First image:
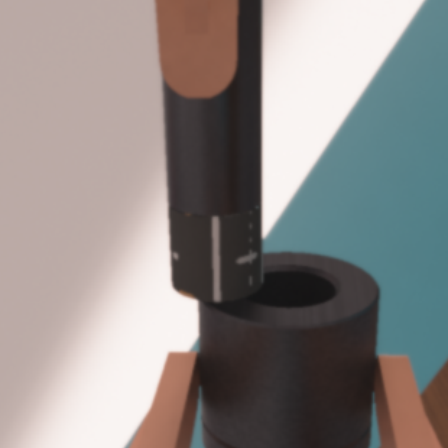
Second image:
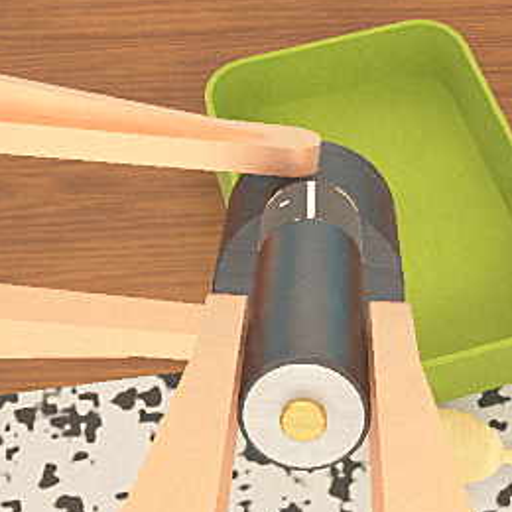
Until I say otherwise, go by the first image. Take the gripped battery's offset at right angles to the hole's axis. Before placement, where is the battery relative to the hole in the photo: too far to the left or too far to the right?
It's too far to the left.
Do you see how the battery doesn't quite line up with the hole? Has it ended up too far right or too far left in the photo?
It's ended up too far left.
